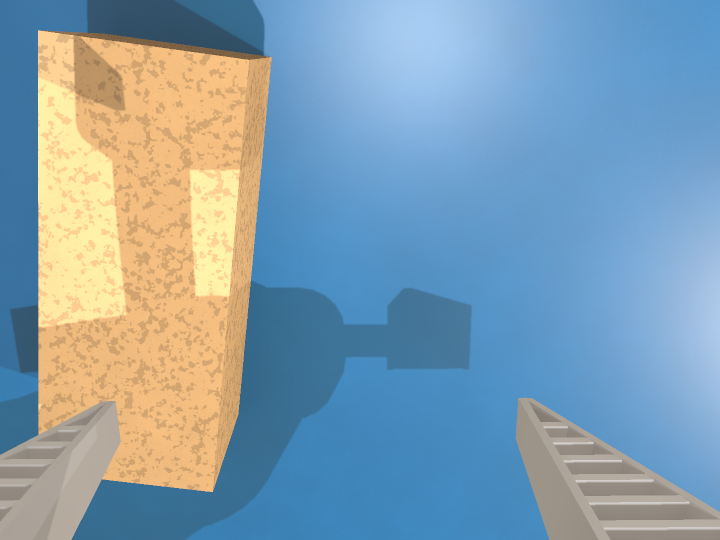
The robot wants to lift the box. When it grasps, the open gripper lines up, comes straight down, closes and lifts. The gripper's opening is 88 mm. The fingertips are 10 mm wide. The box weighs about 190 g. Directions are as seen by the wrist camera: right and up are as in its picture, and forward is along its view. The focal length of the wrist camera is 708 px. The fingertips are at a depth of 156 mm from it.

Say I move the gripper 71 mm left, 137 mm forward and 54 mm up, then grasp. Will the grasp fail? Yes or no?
No

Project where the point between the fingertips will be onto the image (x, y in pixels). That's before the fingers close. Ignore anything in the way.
[166, 218]

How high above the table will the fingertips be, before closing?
25 mm
